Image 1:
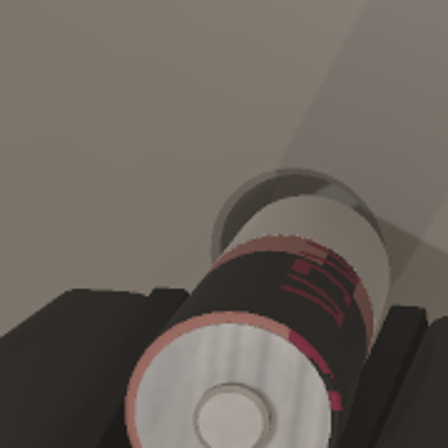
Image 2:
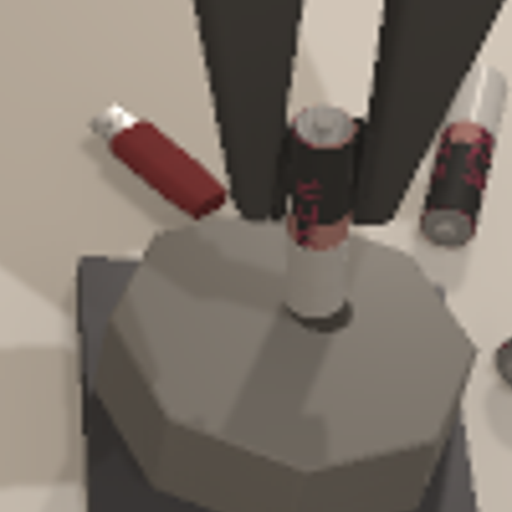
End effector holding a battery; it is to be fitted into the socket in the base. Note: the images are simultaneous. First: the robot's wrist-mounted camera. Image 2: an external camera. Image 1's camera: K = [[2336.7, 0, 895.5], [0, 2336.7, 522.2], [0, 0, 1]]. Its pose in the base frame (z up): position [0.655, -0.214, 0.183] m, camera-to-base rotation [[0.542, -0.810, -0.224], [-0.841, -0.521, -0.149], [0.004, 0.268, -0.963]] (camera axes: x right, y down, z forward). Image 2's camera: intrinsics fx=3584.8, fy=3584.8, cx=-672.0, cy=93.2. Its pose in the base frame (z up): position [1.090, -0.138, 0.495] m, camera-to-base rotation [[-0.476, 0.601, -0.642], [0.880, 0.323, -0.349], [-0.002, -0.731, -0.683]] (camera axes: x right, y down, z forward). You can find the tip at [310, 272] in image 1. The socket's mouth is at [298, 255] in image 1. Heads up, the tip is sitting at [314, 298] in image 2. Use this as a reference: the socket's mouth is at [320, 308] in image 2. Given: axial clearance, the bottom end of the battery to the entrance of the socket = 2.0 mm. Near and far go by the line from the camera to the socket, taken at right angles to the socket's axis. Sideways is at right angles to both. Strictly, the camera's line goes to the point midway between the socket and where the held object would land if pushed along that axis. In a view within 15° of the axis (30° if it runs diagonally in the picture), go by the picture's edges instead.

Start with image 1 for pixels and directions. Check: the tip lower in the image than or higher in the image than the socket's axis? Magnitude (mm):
Lower, 1 mm

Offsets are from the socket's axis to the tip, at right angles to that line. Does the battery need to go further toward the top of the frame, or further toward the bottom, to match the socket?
Further toward the top

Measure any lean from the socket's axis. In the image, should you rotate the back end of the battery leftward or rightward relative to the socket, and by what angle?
Leftward, 8°
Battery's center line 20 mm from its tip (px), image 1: [281, 327]
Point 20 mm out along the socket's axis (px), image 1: [217, 308]
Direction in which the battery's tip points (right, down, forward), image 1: [-0.15, -0.27, 0.95]
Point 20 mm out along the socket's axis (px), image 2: [341, 230]
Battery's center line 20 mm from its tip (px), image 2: [318, 221]
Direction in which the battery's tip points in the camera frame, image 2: [0.15, 0.71, 0.68]
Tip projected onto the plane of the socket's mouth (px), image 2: [312, 305]
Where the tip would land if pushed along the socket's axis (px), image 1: [317, 267]

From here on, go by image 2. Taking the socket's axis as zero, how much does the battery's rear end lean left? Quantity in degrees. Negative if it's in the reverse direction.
+8

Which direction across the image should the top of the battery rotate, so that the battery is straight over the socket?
Right
